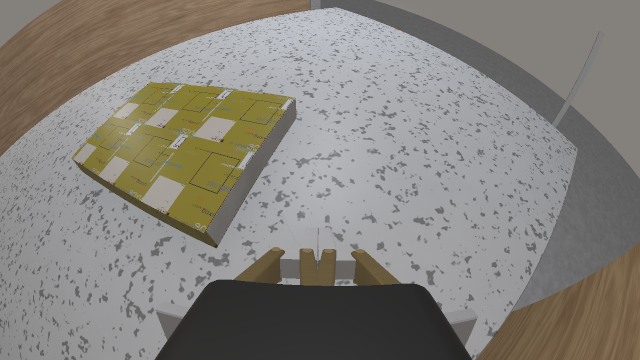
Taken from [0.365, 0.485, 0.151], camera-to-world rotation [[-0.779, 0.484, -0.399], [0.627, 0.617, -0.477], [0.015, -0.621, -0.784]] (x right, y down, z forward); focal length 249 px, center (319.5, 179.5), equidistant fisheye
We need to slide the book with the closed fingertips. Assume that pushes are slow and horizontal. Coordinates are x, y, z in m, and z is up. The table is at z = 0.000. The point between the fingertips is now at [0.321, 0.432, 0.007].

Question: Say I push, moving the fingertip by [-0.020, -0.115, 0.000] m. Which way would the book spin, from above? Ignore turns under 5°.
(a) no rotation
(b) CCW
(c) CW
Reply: b

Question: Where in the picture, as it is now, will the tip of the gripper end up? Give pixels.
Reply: [256, 130]

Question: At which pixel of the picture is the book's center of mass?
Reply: [167, 135]
